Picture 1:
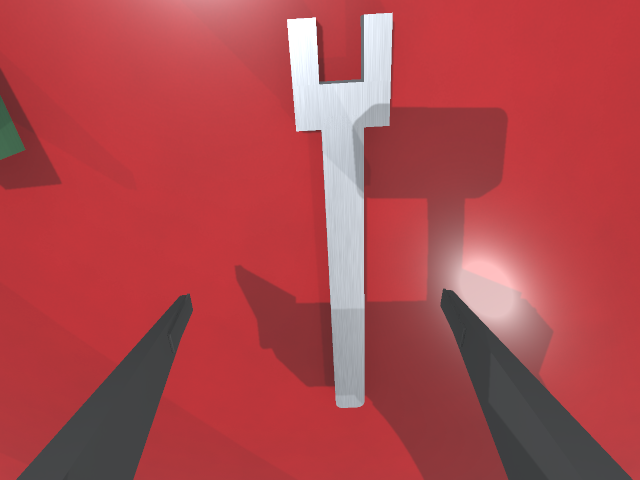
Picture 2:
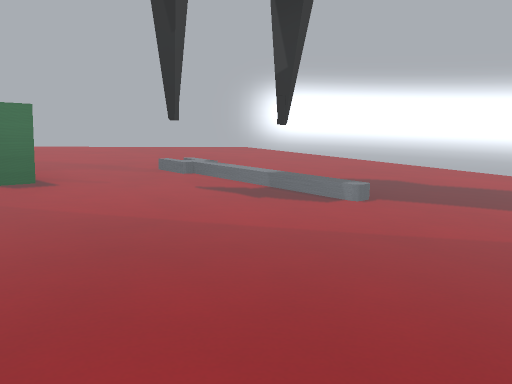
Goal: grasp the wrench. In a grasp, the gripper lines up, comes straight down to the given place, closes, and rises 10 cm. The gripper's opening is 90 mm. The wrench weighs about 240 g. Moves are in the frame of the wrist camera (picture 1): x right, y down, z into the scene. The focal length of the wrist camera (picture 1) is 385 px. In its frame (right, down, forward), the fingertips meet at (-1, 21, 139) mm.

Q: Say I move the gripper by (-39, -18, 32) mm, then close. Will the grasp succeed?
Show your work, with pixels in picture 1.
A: Open fingertips: (127, 248) and (331, 245)
Their height above the table: 3 mm
Way in: a finger hits the wrench at (333, 258).
Answer: No

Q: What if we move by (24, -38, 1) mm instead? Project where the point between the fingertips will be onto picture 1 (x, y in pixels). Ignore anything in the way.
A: (383, 194)
